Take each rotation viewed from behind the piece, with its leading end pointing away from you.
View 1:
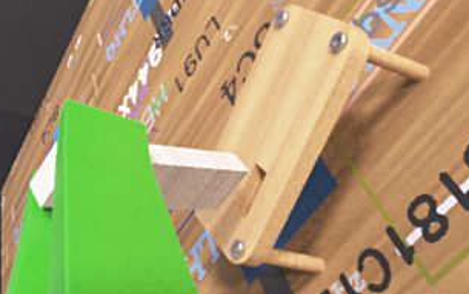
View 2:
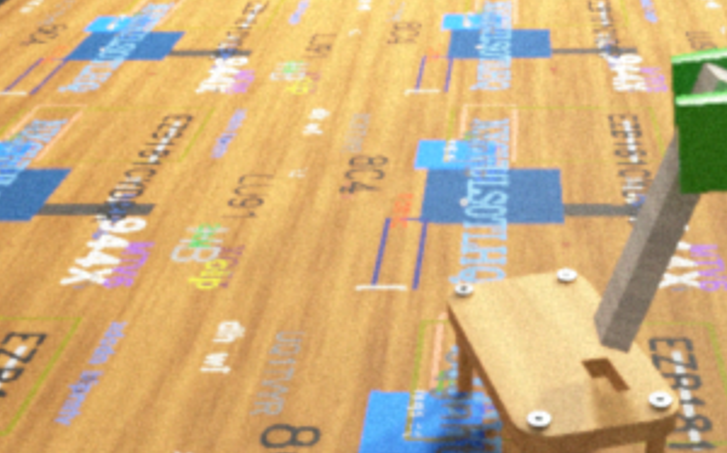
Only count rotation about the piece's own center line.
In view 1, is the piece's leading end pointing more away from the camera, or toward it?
Away

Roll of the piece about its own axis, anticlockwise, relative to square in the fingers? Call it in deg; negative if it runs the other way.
+2.4
